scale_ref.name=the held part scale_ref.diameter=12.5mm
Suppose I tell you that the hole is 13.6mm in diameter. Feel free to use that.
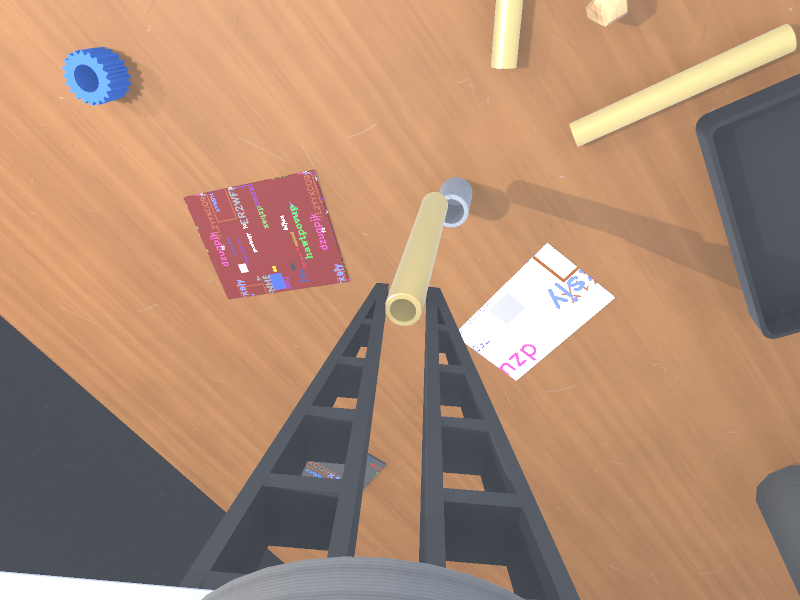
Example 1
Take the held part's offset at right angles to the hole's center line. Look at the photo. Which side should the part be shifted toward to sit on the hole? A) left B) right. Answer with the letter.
B

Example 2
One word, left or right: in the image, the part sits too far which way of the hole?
left

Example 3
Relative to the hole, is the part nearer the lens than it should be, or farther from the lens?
Nearer
